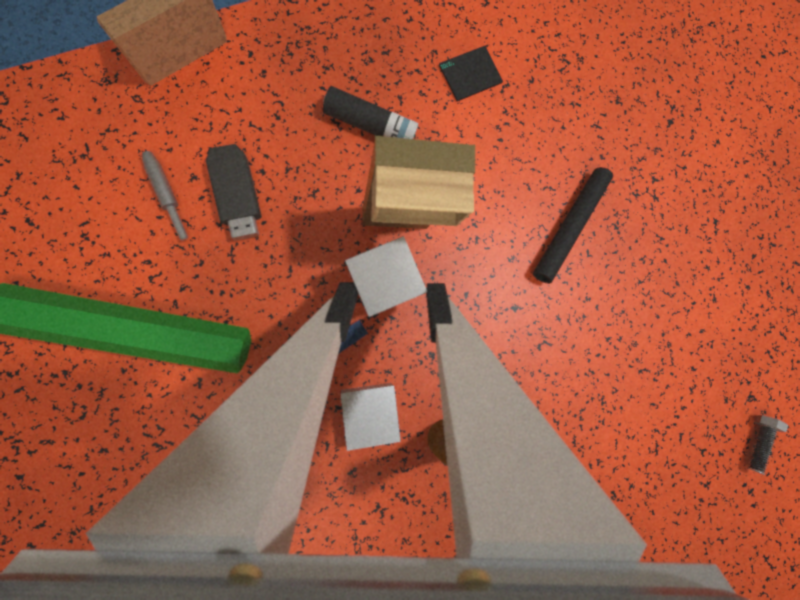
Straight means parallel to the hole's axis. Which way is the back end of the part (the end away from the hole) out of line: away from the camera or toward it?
Away from the camera
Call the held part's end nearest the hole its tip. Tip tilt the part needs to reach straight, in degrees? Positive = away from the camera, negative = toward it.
+4°
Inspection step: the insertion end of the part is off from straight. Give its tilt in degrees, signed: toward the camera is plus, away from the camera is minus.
4°
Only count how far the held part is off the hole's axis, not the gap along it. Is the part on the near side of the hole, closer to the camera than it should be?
No
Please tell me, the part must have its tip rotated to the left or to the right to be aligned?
To the right.
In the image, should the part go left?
No
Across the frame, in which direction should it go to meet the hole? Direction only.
right
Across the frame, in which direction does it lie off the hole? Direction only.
left
